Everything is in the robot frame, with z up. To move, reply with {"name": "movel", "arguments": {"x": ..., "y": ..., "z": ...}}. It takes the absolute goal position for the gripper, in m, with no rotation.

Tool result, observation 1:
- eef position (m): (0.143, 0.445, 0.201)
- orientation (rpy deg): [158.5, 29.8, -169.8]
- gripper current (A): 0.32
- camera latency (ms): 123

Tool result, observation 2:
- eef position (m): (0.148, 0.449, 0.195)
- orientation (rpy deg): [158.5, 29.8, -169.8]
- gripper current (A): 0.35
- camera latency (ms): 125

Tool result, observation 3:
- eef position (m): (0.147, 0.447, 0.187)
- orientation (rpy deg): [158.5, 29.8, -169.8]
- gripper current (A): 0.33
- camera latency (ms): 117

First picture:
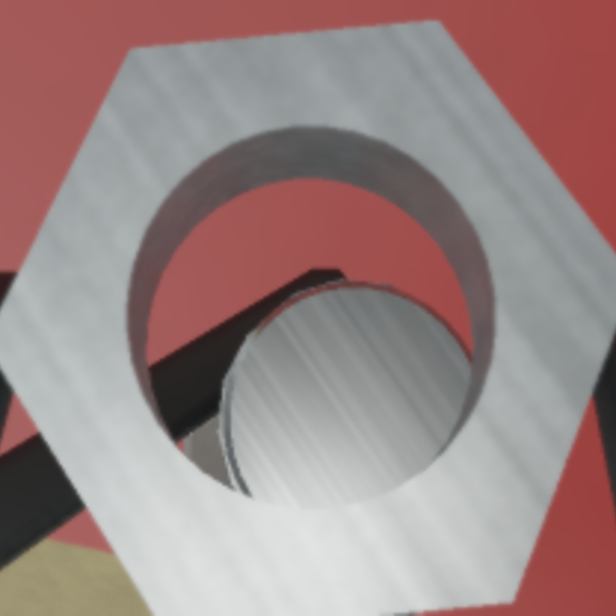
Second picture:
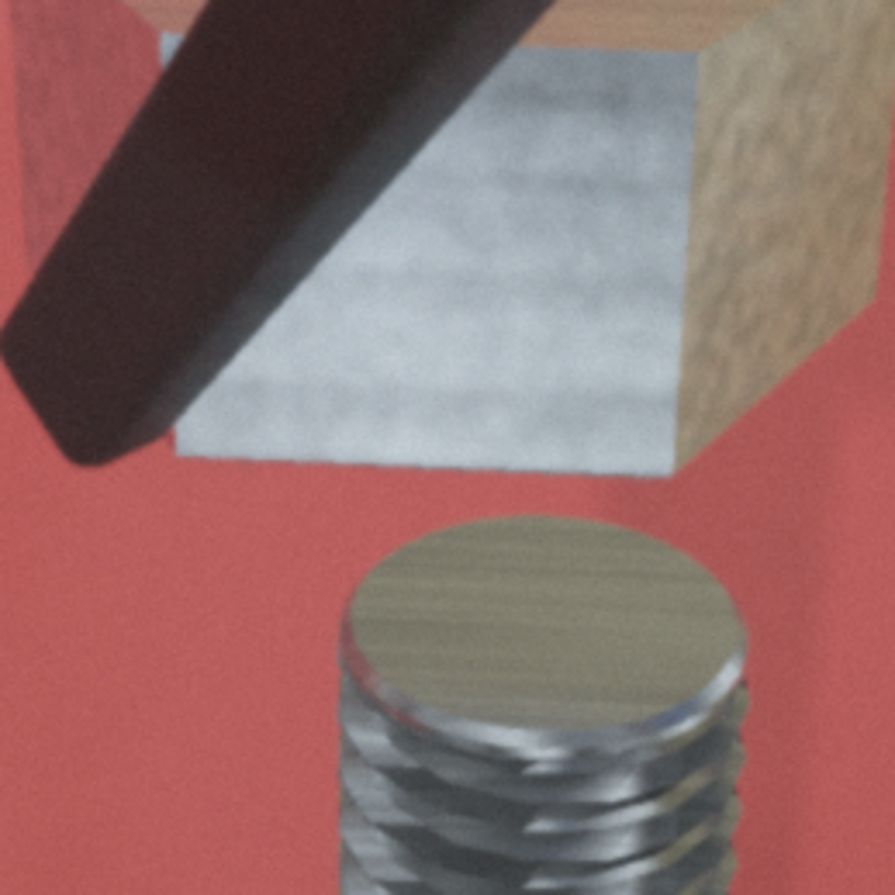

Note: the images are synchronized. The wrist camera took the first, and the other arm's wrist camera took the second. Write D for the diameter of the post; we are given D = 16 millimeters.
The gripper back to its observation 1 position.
{"name": "movel", "arguments": {"x": 0.143, "y": 0.445, "z": 0.201}}
